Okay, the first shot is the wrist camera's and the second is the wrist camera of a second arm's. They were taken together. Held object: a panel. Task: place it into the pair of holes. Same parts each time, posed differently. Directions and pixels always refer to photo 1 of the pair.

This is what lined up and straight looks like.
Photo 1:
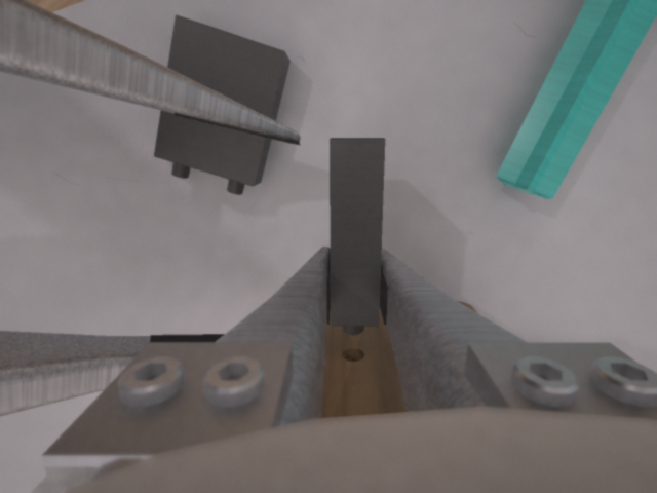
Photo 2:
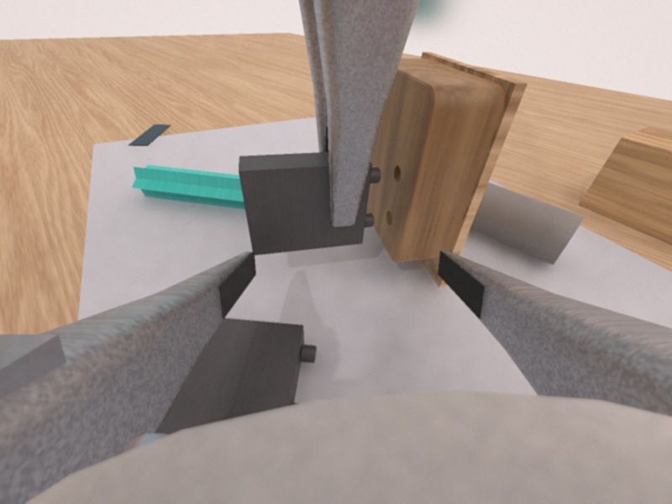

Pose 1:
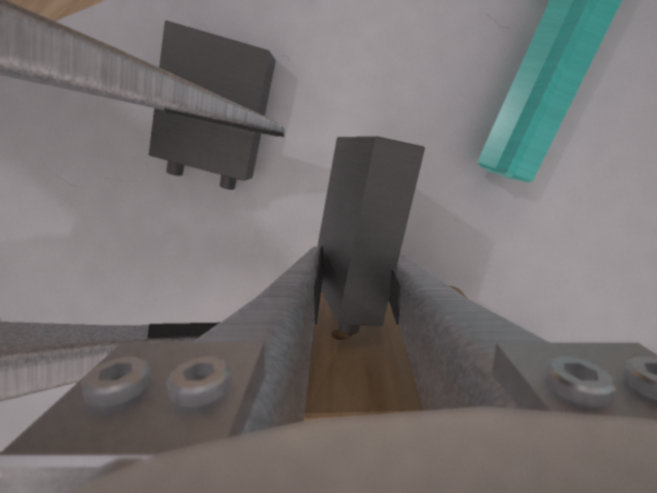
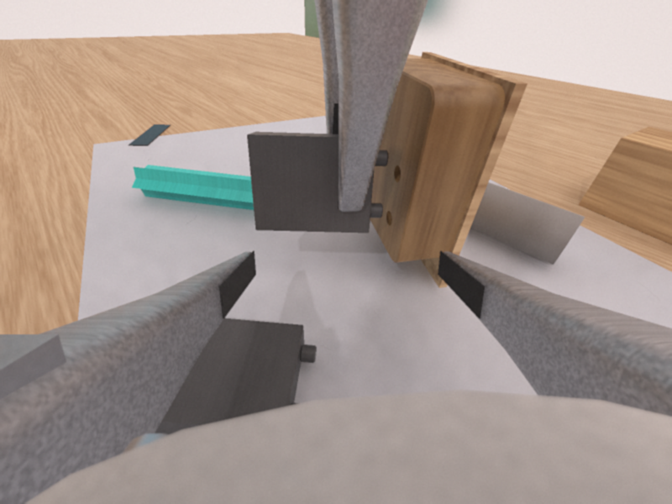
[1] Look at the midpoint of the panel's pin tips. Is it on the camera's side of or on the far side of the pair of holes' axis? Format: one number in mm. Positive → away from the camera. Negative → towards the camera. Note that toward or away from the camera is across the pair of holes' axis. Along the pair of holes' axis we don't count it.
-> -7.3
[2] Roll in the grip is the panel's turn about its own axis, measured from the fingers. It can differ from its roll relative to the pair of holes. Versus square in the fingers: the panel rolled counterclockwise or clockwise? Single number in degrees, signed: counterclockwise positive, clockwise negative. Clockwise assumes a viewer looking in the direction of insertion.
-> 14
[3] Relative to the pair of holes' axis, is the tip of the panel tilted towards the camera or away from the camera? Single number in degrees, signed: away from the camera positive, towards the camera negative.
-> -1
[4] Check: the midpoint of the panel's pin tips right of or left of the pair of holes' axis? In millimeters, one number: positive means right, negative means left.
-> -0.8
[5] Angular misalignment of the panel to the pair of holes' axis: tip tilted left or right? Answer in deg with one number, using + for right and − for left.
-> -13
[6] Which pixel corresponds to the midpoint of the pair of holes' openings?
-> (341, 318)
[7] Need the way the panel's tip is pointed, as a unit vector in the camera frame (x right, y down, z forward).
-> [-0.19, 0.95, 0.24]
